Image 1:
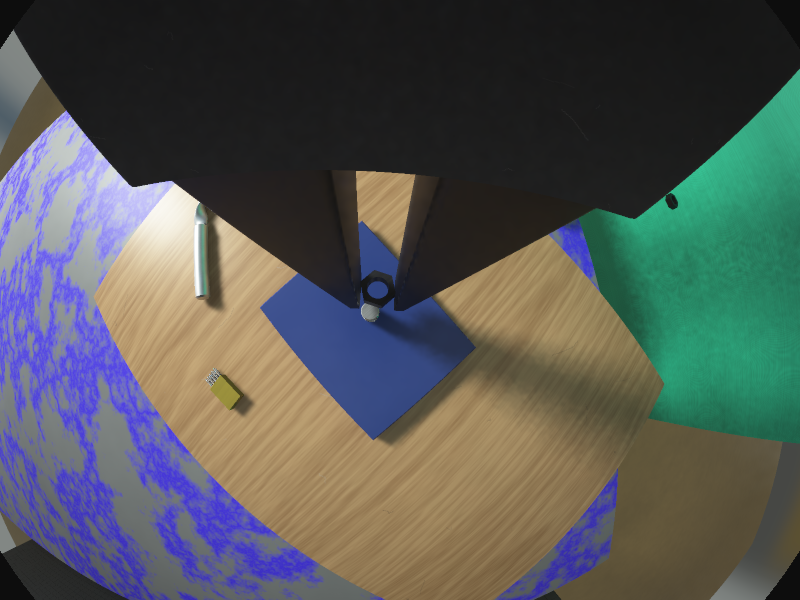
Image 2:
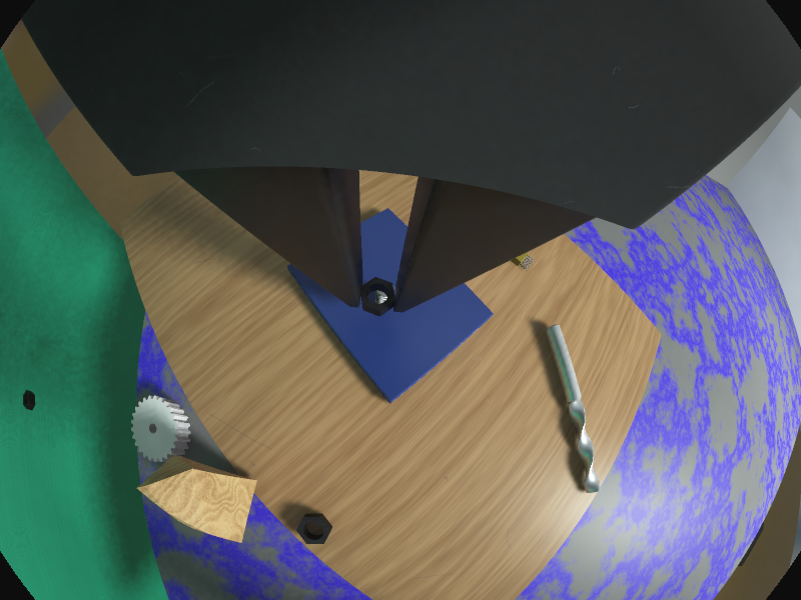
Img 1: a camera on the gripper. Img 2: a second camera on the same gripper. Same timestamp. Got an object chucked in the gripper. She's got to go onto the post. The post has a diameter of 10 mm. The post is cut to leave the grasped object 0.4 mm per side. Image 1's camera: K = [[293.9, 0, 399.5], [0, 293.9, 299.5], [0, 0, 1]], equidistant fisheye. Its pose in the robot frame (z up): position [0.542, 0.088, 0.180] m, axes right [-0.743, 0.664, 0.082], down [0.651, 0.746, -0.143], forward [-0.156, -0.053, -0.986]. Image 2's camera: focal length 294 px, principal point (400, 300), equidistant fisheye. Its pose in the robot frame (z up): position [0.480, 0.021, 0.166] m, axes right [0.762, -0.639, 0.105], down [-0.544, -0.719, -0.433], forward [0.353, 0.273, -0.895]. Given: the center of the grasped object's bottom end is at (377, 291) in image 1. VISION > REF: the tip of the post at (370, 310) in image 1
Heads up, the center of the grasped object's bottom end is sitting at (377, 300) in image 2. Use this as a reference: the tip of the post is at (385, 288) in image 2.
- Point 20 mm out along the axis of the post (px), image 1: (369, 306)
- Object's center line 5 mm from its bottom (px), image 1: (377, 289)
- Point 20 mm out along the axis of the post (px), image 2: (387, 269)
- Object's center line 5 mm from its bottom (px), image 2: (377, 296)
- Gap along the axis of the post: 4.7 mm
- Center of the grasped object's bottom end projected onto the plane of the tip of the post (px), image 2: (377, 304)
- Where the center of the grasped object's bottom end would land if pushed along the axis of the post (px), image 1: (377, 292)
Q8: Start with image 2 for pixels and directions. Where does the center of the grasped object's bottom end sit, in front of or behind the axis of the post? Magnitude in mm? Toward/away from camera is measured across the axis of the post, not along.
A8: In front, 9.8 mm
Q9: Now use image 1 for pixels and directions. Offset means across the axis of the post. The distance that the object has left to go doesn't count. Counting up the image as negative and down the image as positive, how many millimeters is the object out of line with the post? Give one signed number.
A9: -9.6 mm
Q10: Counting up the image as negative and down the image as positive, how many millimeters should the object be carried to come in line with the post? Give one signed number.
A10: +9.6 mm
